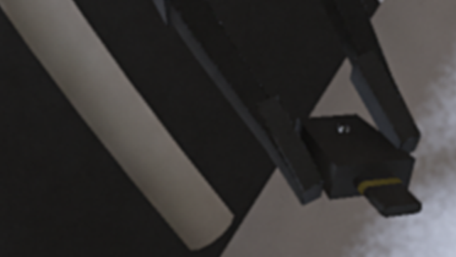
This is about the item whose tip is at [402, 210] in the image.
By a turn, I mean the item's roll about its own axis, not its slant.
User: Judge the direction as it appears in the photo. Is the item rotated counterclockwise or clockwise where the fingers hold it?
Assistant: Clockwise
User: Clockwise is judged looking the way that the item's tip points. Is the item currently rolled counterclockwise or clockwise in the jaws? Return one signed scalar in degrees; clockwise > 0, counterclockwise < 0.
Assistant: -25
